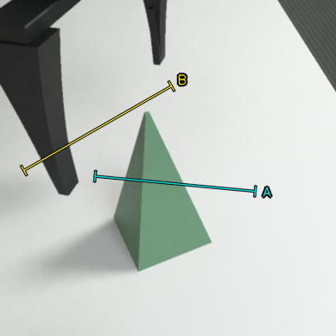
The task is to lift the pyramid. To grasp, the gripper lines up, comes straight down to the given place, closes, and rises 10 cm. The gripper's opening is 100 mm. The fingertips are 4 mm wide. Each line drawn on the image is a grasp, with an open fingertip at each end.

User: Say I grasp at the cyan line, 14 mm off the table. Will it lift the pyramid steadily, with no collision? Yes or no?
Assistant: No
